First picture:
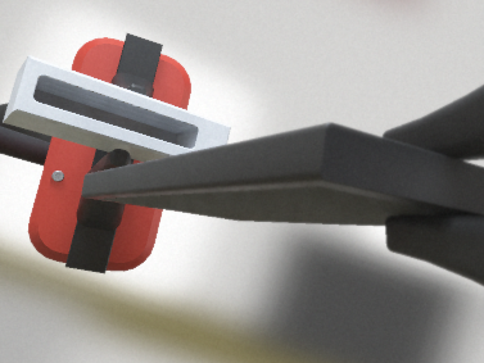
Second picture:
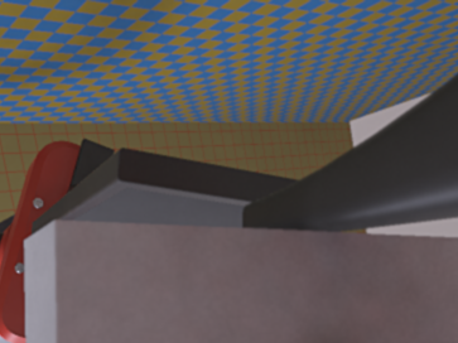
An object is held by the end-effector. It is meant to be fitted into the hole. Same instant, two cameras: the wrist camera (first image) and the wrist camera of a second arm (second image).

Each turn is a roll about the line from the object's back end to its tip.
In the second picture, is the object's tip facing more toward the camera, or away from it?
toward
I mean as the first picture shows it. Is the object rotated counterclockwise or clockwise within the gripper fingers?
clockwise
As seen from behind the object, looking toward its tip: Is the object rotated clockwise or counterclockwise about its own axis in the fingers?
clockwise
